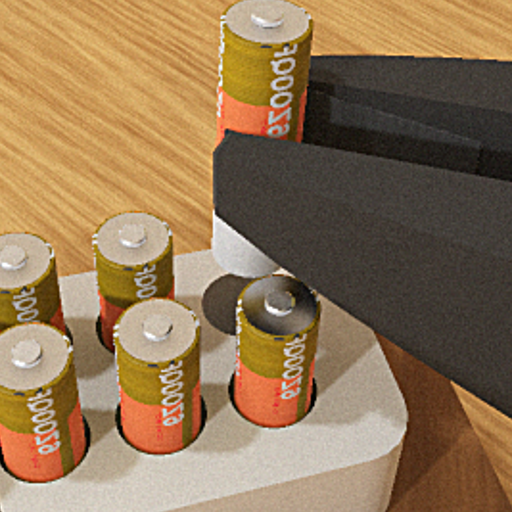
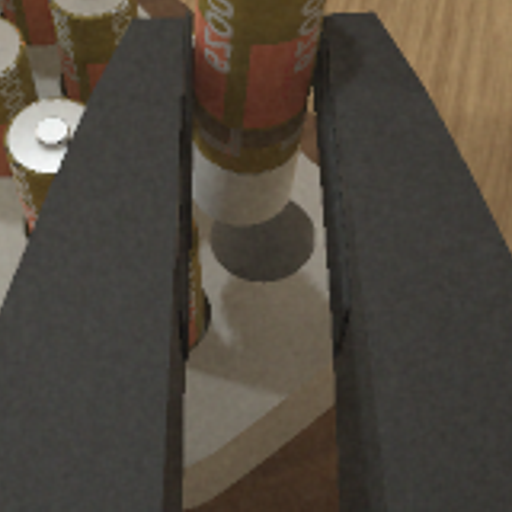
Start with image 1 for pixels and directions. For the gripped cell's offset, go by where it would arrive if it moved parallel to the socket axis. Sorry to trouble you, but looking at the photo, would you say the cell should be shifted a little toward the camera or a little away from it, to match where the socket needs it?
away
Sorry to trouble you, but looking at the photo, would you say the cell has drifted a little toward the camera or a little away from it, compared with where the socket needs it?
toward
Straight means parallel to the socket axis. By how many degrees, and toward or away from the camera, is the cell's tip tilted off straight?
3 degrees, toward the camera.
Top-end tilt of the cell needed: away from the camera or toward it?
The top end needs tilting 3° toward the camera.
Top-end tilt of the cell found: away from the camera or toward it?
The top end is tilted 3° away from the camera.
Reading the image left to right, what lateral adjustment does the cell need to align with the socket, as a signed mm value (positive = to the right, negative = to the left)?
-1 mm
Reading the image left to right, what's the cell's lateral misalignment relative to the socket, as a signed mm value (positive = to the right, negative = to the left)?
+1 mm
